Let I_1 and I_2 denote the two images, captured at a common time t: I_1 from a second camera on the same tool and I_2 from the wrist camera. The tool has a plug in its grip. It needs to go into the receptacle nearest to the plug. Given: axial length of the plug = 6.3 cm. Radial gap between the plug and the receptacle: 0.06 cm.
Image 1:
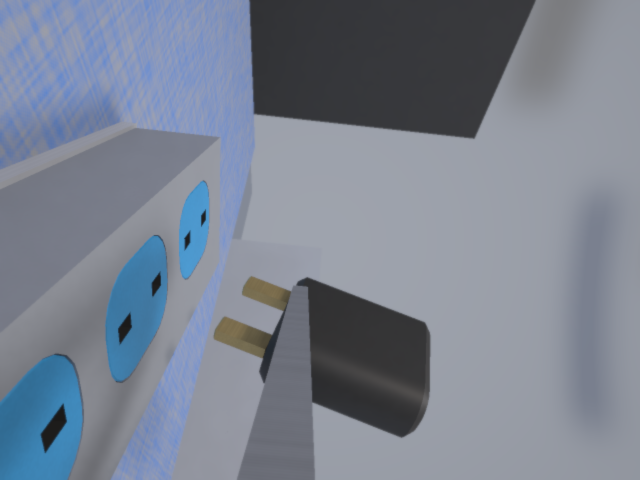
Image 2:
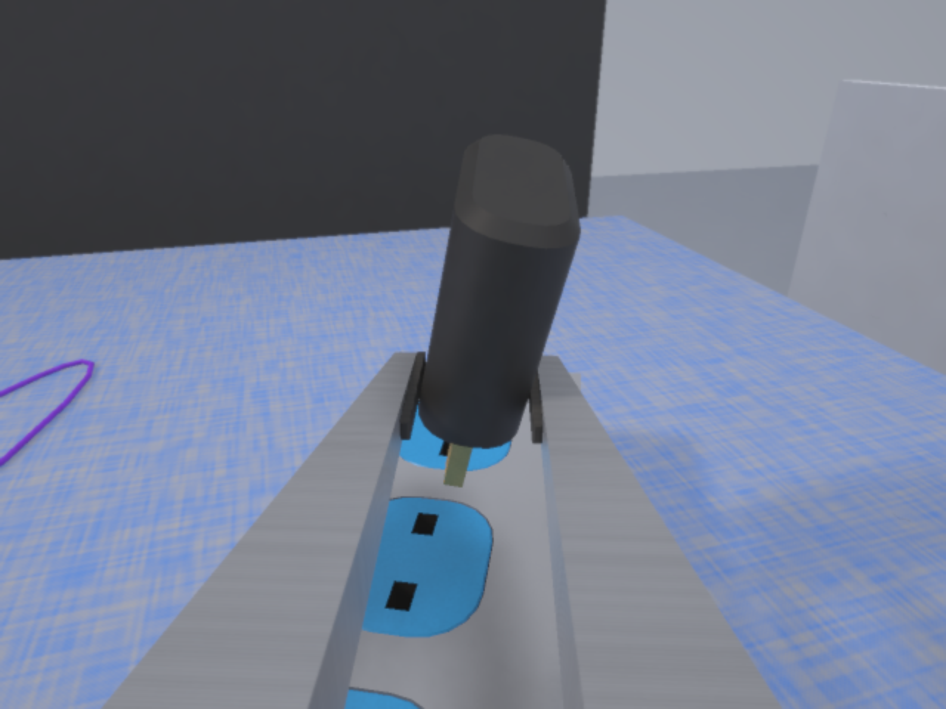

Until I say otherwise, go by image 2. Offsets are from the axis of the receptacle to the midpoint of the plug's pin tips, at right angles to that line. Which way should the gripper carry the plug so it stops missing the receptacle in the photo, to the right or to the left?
It should carry it to the left.

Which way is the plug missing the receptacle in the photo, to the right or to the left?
It's missing it to the right.

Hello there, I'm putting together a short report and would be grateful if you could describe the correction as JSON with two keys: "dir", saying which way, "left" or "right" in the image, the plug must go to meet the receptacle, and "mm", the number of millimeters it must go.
{"dir": "left", "mm": 10}

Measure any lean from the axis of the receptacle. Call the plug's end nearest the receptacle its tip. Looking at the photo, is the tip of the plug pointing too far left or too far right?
It's pointing too far left.

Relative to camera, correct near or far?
Near

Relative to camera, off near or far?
Far

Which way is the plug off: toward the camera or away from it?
Away from the camera, 13 mm.

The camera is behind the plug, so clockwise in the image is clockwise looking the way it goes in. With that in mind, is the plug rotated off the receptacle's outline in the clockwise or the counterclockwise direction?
It's rotated off in the counterclockwise direction.

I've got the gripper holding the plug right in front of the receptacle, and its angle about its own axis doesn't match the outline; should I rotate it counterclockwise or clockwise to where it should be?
Rotate it 7° clockwise.

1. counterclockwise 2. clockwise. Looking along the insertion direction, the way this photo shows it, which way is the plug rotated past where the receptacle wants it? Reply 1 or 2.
1

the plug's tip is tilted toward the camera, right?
no

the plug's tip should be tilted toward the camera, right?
yes
